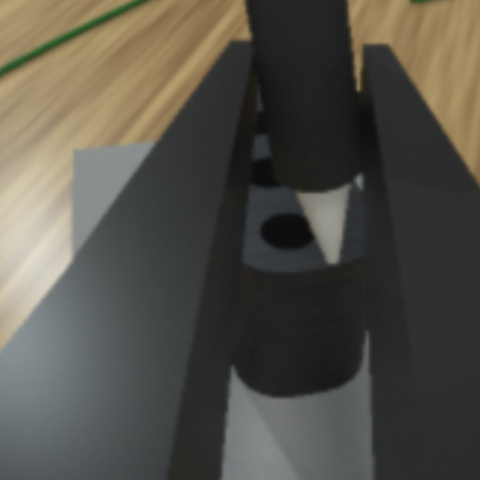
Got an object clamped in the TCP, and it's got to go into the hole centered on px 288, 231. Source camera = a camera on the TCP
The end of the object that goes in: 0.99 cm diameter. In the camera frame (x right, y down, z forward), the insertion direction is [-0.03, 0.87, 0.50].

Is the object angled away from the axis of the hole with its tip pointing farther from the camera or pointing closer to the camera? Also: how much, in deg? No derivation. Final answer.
5 deg closer
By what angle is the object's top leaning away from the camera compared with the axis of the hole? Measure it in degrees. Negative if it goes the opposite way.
5
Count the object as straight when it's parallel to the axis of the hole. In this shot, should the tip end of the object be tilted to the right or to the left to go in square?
It should be tilted to the left.
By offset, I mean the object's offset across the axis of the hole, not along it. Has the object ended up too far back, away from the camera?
No
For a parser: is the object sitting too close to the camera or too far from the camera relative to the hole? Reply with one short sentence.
It is too close to the camera.
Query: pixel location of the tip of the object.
(332, 260)
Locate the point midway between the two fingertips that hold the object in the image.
(308, 76)
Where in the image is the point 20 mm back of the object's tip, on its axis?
(318, 158)
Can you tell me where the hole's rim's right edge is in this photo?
(317, 232)
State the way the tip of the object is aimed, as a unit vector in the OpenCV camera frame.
[0.13, 0.90, 0.41]
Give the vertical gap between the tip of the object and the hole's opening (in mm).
3.1
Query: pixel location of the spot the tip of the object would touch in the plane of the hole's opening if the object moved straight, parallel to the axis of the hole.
(332, 273)
